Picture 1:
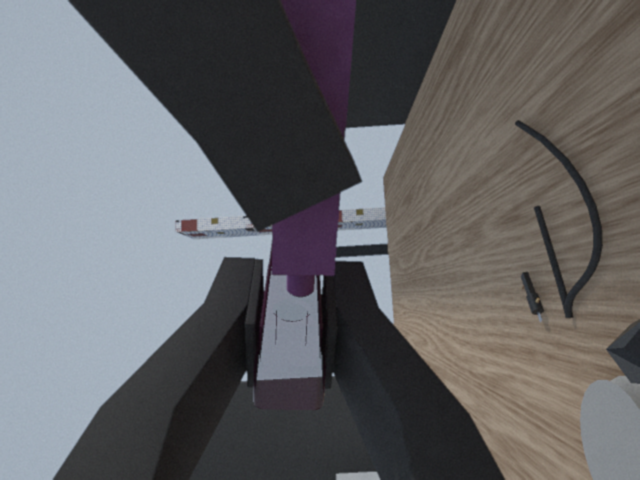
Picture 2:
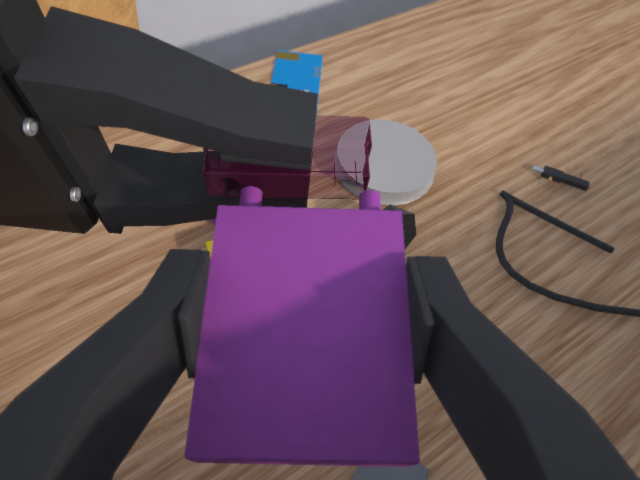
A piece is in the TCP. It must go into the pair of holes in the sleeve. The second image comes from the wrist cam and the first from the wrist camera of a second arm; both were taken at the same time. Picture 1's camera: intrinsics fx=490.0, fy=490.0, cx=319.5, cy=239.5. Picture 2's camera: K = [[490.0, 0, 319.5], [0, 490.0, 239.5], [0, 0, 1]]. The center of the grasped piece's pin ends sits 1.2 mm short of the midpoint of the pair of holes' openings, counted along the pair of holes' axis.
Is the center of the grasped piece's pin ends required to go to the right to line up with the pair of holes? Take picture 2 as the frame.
no
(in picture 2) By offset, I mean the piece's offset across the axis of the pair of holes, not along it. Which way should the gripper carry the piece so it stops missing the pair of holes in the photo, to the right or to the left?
It should carry it to the left.
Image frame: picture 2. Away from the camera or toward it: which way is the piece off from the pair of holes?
away
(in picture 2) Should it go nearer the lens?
Yes
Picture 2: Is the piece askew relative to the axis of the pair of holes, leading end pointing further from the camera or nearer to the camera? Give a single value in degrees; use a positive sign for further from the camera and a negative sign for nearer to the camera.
0
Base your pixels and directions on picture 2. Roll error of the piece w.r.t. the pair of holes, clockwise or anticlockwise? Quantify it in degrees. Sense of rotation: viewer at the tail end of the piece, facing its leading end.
anticlockwise, 2°
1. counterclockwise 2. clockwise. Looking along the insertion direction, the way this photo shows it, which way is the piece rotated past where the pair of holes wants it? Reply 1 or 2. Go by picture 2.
1
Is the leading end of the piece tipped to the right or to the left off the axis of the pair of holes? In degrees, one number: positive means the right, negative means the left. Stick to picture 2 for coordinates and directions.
+2
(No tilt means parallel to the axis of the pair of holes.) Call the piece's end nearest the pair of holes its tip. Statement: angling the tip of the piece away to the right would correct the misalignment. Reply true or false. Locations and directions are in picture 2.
false
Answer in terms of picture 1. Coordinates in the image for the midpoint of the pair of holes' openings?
(293, 269)
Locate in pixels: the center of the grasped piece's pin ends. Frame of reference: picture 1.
(298, 252)
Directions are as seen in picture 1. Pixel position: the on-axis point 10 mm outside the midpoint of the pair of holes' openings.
(294, 234)
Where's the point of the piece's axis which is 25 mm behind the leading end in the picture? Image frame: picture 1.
(301, 164)
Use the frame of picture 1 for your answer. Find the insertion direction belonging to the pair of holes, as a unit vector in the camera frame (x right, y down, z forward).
[-0.05, 0.90, 0.44]
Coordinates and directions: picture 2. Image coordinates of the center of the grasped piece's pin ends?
(310, 192)
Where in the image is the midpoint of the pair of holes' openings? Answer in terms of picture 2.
(287, 187)
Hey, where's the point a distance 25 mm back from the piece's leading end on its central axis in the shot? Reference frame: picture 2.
(308, 265)
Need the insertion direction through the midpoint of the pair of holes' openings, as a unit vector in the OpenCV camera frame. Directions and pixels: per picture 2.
[-0.03, -0.88, 0.47]
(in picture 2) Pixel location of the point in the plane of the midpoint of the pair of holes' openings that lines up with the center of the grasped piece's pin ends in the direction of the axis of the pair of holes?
(310, 189)
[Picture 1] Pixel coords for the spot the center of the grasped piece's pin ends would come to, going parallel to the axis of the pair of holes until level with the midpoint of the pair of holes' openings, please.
(298, 256)
